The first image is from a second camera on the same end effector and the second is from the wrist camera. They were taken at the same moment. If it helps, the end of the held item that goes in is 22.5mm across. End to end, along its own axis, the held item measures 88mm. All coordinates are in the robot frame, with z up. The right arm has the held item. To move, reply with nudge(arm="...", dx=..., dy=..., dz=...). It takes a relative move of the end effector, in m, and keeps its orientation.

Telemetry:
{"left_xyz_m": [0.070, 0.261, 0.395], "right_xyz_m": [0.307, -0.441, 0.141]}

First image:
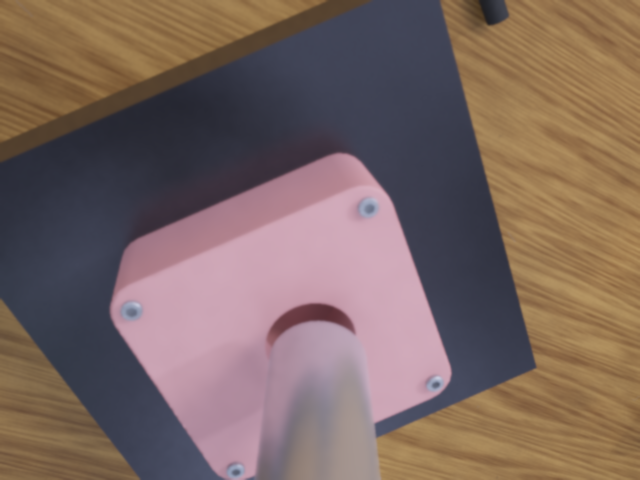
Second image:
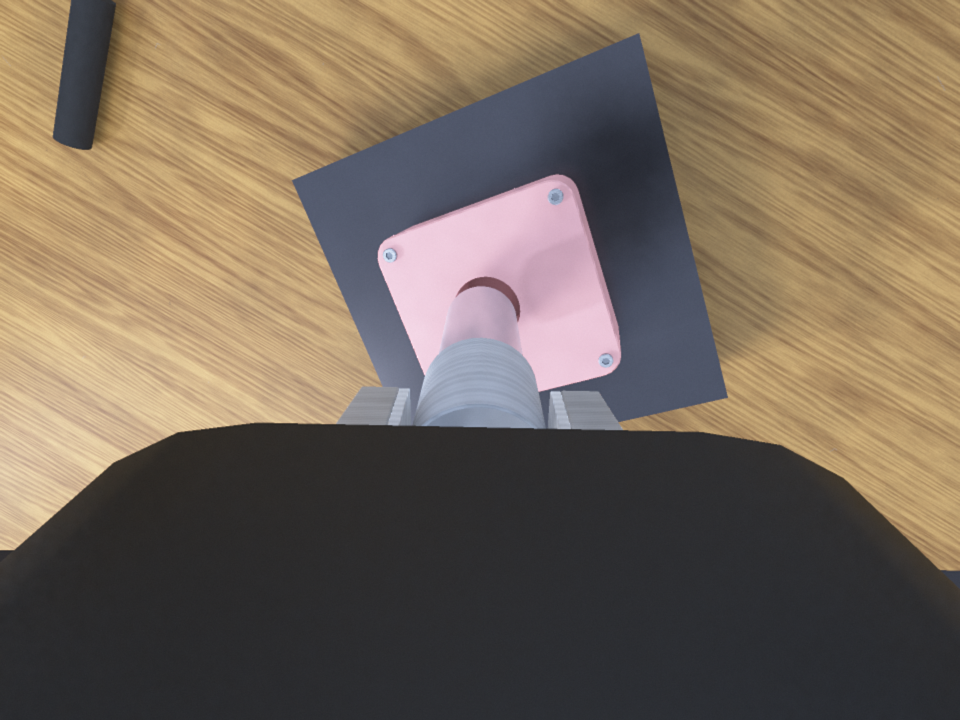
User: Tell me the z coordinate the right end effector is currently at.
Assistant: 0.141
